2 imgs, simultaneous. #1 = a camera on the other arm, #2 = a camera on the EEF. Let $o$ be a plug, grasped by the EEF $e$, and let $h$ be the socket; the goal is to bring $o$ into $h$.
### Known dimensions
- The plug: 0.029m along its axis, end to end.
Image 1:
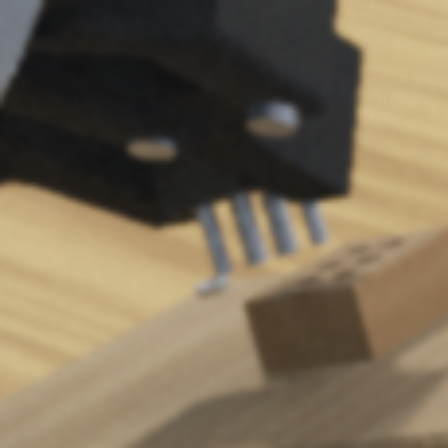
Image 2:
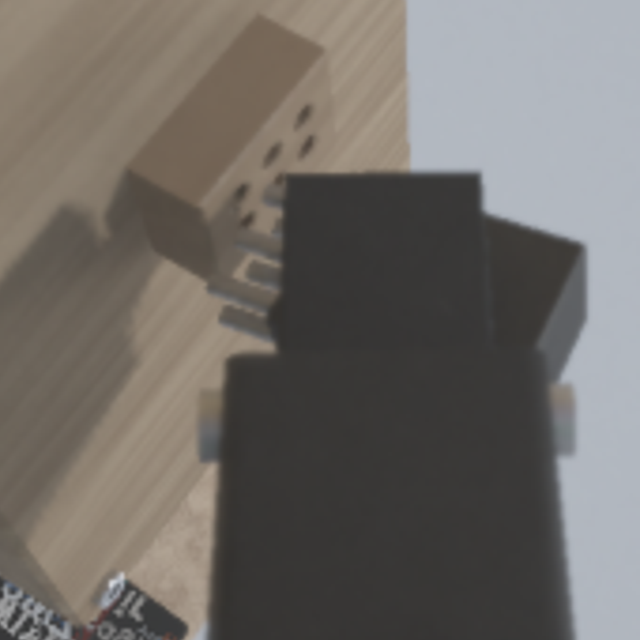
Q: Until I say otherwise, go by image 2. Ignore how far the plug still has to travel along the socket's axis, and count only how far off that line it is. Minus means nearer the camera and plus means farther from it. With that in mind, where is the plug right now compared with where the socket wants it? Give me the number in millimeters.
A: -6 mm
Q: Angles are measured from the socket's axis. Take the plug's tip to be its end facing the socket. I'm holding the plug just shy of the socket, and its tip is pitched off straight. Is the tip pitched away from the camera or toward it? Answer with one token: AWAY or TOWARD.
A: AWAY
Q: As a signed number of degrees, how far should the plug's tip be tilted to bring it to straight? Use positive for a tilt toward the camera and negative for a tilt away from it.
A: +3°
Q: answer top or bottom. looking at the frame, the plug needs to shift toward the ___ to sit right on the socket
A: top
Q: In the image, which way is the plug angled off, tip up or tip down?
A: Tip down
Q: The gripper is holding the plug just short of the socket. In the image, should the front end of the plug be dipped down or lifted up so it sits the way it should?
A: up
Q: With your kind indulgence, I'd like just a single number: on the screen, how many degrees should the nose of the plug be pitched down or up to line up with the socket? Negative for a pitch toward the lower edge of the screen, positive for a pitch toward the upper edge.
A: +10°
